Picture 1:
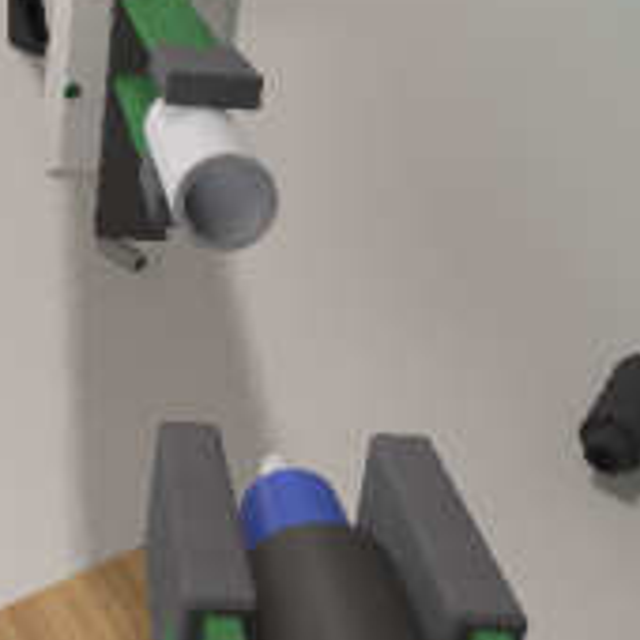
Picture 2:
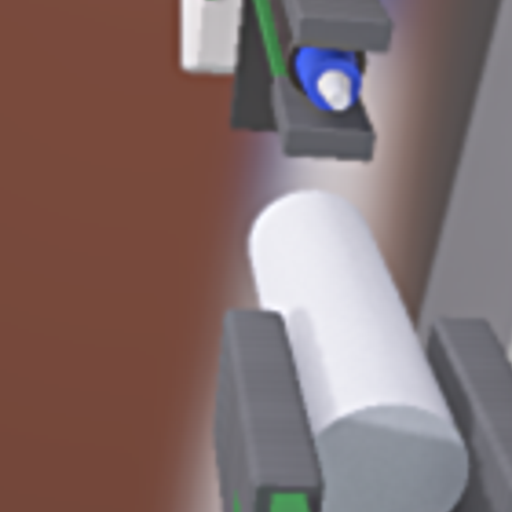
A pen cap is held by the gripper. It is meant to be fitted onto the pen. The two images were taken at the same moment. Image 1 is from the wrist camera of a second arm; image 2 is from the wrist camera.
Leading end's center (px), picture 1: [225, 203]
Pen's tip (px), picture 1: [276, 467]
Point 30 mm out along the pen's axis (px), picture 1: [232, 323]
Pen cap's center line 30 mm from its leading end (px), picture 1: [195, 143]
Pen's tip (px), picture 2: [339, 100]
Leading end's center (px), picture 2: [309, 243]
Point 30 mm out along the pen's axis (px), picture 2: [369, 187]
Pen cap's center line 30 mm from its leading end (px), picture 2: [360, 400]
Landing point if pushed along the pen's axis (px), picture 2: [278, 97]
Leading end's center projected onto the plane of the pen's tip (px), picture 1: [291, 380]

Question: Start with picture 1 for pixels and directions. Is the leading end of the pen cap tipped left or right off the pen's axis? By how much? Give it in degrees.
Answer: Right, 3°

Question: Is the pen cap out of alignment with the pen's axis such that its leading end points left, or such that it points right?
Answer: Right

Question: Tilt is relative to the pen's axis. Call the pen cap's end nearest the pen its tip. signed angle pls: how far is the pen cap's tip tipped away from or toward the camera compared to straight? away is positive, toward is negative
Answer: -2°

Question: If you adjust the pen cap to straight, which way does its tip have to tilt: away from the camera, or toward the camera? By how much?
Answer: Away from the camera, 2 degrees

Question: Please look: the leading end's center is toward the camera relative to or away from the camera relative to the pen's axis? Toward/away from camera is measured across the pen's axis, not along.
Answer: Toward

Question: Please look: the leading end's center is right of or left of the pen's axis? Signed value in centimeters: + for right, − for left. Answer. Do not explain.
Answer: 0.46

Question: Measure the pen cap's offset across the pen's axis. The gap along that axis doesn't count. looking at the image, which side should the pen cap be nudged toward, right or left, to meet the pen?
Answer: left
